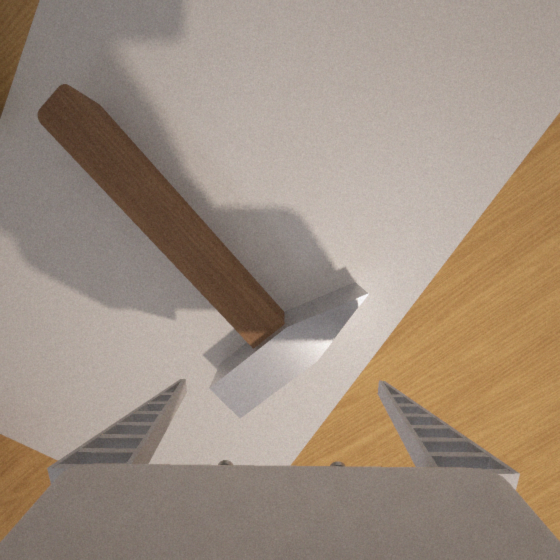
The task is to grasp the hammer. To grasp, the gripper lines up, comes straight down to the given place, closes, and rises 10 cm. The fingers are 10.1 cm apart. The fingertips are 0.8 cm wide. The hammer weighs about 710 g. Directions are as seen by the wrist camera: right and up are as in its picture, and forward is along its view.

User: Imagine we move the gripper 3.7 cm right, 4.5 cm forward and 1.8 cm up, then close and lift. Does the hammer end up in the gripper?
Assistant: No
